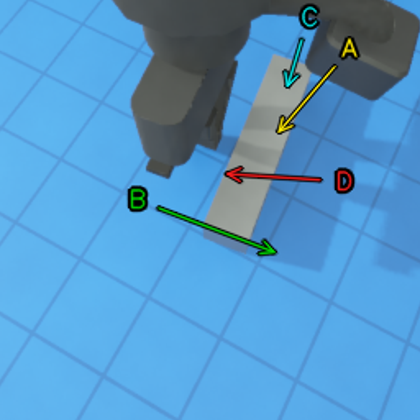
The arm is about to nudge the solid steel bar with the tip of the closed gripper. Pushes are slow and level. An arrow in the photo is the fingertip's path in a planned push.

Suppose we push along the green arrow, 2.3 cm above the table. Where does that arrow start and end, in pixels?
From [158, 208] to [274, 252]

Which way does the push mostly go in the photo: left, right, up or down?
right

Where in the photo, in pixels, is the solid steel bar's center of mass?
[260, 149]

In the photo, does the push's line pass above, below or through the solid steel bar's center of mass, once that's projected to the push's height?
Below it

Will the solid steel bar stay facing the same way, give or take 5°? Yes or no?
No
